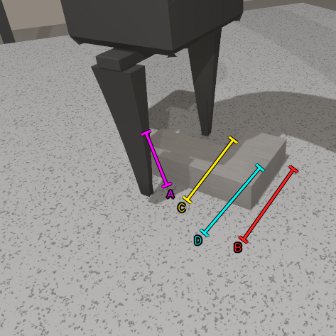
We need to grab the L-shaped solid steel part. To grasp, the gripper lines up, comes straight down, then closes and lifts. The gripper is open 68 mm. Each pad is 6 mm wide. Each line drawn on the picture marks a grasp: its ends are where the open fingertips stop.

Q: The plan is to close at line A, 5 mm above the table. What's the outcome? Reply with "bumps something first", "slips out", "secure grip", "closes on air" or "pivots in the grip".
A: slips out
